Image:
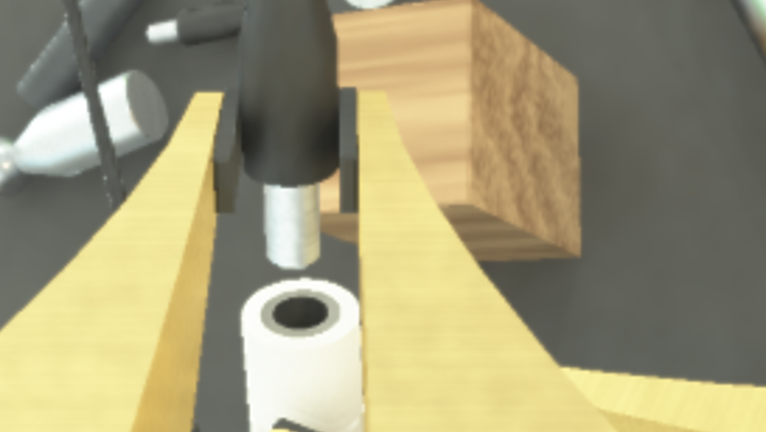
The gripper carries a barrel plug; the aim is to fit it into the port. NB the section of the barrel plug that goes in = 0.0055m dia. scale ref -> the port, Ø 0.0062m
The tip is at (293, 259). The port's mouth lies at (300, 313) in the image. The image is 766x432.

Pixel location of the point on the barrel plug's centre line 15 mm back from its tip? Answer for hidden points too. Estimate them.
(290, 127)
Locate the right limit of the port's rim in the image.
(328, 311)
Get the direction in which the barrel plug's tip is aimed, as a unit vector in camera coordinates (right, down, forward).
[0.02, 0.92, 0.40]
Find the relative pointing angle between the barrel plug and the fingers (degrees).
90
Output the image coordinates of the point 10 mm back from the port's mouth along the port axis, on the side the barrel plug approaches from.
(295, 234)
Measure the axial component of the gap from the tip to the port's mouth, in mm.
10.4
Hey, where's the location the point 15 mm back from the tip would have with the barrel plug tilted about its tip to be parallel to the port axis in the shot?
(285, 129)
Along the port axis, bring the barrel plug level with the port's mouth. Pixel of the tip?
(298, 343)
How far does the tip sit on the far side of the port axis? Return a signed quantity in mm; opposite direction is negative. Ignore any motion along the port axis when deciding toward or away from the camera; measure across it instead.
-5.3
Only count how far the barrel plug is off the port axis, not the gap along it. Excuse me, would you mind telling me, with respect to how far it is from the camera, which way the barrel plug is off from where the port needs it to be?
Too near the camera
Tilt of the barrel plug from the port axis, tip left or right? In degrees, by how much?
2 degrees left
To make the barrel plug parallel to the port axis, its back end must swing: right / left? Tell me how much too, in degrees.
2 degrees left
